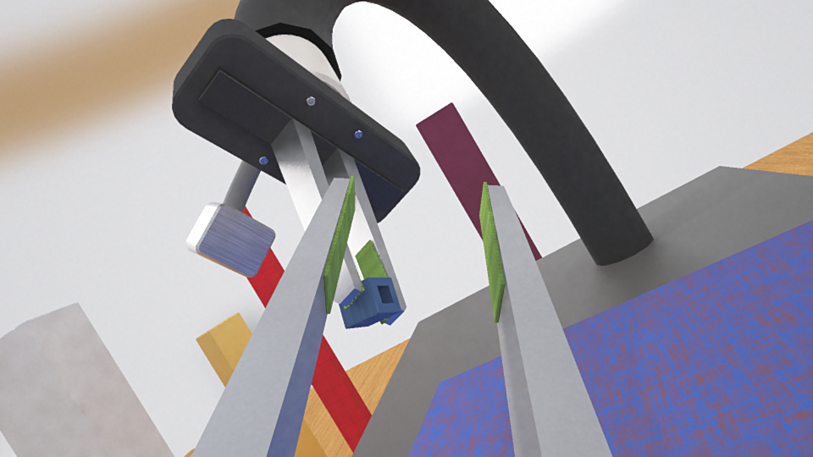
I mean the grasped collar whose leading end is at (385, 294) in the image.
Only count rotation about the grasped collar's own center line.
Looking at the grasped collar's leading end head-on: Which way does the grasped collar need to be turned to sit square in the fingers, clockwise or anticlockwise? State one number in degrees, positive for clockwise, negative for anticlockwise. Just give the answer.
23
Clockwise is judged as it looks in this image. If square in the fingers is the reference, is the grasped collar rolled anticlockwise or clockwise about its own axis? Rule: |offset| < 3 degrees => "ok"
Anticlockwise
